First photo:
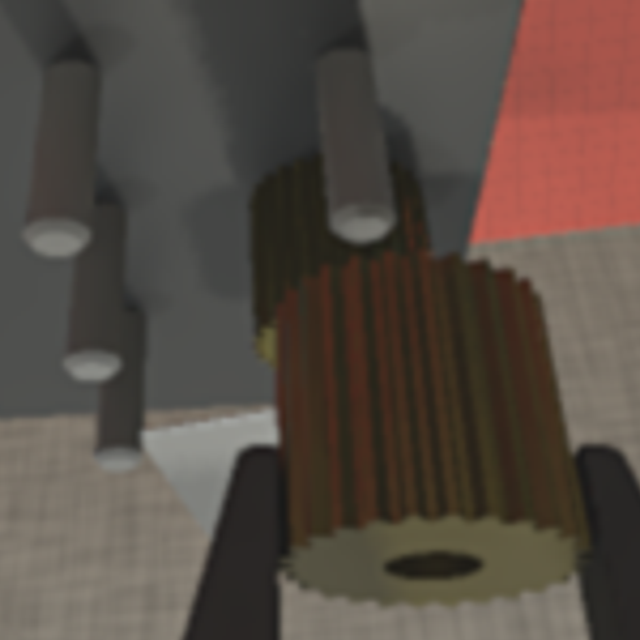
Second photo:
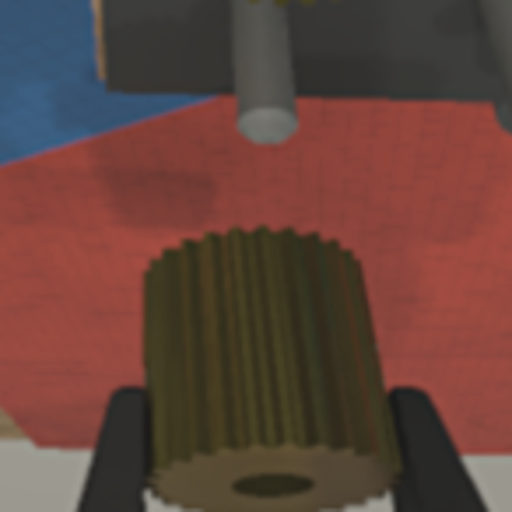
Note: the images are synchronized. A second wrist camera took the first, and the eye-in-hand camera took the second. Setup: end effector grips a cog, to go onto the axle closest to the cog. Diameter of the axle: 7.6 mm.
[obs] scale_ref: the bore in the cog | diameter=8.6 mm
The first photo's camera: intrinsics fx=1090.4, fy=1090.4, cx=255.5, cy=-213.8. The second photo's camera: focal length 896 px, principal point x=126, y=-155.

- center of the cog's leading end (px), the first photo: x=407, y=314
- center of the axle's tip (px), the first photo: x=363, y=228
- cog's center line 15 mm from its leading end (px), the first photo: x=425, y=485
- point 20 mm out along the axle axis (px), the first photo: x=387, y=418
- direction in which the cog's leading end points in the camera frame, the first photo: [0.00, -0.65, 0.76]
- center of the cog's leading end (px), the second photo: x=251, y=278
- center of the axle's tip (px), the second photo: x=268, y=132
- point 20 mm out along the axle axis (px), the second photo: x=282, y=297
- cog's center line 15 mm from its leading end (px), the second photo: x=265, y=419
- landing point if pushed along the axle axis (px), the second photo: x=244, y=171
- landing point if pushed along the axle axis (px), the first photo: x=388, y=184
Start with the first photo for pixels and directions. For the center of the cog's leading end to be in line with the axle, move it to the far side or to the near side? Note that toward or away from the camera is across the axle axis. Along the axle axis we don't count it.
far side
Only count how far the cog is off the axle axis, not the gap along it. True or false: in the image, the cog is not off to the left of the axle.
True
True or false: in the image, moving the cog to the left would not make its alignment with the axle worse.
True
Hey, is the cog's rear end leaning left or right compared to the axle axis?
left
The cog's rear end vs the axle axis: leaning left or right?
left
